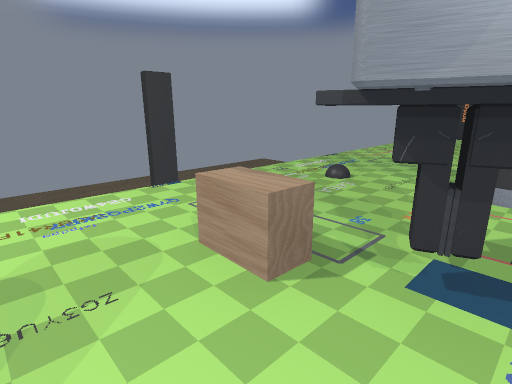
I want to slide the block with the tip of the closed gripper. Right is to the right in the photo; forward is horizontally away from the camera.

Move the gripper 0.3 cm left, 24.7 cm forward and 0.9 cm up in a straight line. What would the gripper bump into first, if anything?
Nothing
